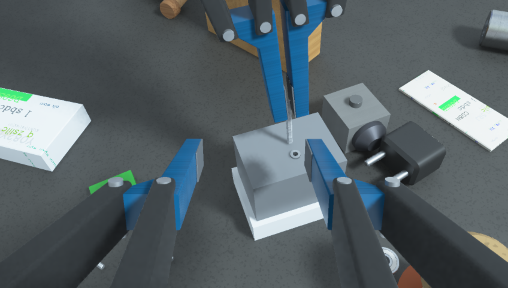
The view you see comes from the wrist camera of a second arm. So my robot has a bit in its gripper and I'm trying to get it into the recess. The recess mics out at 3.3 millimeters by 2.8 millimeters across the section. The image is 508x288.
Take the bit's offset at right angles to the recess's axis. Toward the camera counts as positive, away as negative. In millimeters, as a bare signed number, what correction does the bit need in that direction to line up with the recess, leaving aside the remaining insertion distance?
8
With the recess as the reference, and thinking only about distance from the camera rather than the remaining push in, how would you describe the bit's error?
Further from the camera than the target
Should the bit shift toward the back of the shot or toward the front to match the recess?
Toward the front
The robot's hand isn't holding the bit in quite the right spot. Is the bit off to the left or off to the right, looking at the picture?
It's off to the left.
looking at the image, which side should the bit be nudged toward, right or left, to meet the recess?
right
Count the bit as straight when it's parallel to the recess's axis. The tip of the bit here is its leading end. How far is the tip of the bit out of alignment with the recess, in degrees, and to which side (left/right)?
2 degrees, right
